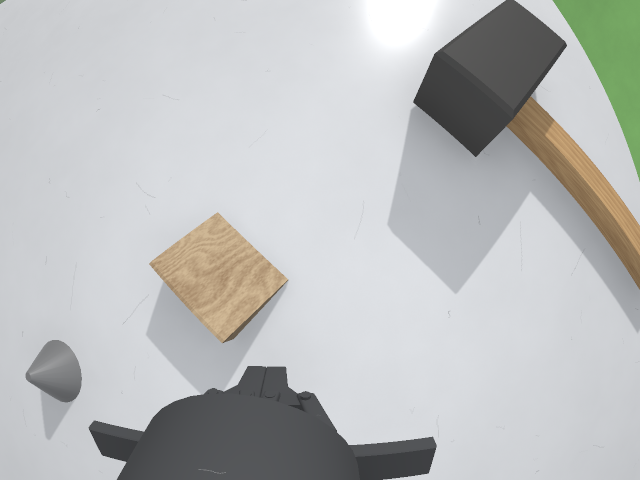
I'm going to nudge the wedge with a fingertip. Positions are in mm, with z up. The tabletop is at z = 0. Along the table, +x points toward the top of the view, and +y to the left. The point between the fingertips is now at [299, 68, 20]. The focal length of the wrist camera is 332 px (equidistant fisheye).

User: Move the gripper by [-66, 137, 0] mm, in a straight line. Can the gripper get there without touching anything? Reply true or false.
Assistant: true

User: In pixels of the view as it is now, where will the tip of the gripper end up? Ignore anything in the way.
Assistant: [68, 445]

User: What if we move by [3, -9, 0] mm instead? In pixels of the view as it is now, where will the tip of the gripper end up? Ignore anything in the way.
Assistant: [284, 372]

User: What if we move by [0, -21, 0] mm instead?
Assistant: [308, 378]
